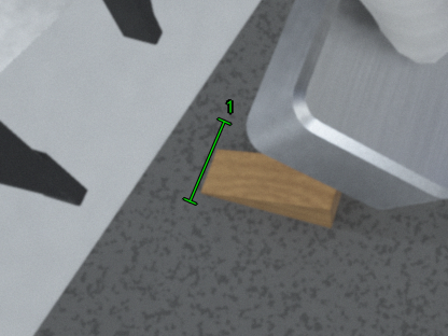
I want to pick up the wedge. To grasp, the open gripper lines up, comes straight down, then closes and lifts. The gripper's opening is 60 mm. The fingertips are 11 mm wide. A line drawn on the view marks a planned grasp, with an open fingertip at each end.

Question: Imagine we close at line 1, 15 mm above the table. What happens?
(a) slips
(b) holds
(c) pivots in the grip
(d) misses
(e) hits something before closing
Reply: d
